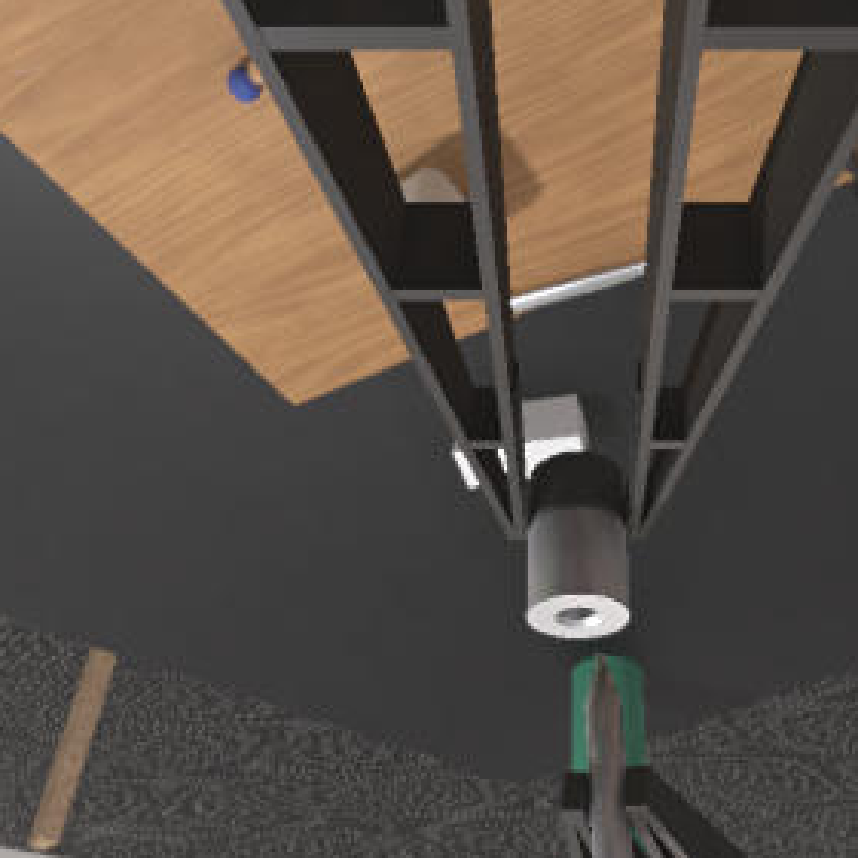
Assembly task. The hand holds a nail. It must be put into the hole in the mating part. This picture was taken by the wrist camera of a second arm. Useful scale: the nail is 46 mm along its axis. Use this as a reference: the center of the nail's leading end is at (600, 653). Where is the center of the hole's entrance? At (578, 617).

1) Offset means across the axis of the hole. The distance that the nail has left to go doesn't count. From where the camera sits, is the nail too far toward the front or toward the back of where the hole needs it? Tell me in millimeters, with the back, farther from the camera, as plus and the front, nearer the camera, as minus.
-6.5 mm

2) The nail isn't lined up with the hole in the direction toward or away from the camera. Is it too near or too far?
Too near

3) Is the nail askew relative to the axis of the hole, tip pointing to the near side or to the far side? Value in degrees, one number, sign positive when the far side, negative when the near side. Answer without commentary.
0.6

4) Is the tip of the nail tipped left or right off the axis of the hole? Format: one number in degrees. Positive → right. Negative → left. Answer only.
-1.9
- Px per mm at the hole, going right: 5.8
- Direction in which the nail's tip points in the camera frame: [-0.04, -0.88, 0.47]
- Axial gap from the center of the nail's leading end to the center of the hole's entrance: 9.5 mm
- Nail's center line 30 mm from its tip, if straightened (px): (605, 847)
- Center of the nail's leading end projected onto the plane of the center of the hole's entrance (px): (599, 600)
